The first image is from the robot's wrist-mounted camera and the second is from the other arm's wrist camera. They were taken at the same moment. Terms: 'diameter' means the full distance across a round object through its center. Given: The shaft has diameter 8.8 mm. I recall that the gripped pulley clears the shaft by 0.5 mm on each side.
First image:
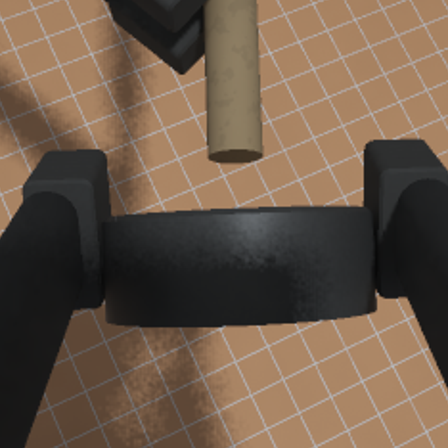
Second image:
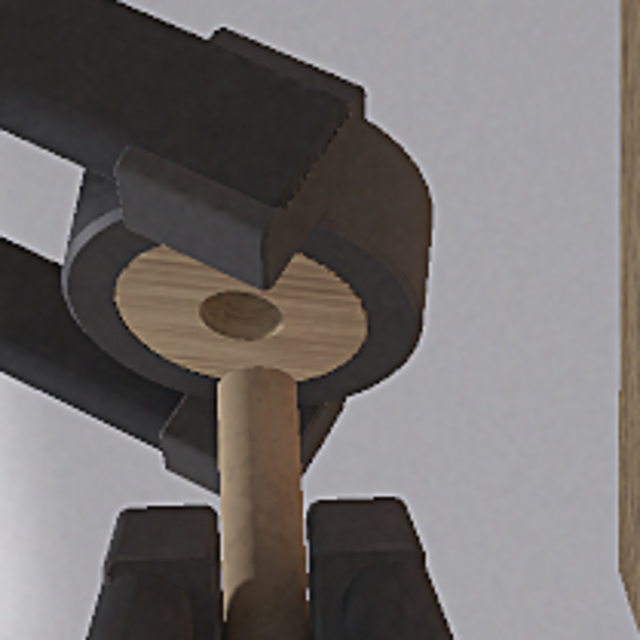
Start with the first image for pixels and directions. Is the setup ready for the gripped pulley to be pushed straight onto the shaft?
Not yet. Tilt the gripped pulley's back end 9 deg toward the camera, pivoting on its leading end. Shift the gripped pulley 1 mm away from the camera. Then push it straight on.
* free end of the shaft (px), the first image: (235, 156)
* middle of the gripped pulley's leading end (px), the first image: (237, 213)
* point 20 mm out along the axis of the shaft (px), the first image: (239, 283)
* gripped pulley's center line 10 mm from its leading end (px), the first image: (240, 278)
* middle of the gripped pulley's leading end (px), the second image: (241, 316)
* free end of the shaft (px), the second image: (256, 387)
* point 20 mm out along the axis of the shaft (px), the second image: (250, 239)
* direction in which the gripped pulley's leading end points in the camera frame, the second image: [-0.11, 0.91, -0.40]
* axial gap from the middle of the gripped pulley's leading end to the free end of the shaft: 9 mm
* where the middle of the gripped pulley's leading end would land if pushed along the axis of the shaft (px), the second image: (244, 388)
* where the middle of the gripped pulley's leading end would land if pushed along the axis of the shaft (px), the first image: (235, 154)

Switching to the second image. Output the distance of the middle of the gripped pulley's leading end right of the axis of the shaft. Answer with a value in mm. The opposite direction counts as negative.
-1
